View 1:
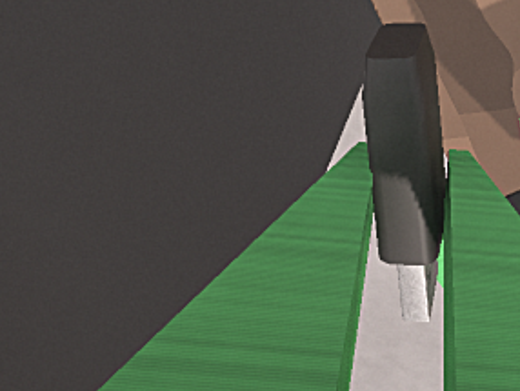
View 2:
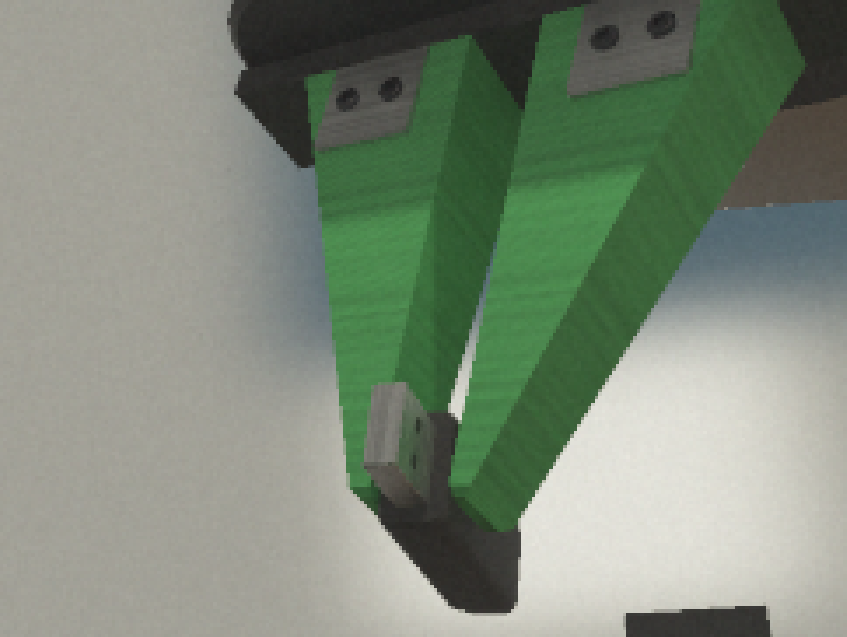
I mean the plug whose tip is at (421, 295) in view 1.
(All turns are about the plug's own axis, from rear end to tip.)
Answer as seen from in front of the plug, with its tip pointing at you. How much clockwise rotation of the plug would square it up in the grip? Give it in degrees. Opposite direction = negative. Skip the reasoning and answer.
7
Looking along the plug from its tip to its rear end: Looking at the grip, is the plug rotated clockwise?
No
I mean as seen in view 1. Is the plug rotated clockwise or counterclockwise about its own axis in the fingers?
Clockwise
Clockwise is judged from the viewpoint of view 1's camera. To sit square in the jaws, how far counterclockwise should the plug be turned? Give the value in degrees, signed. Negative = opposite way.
7
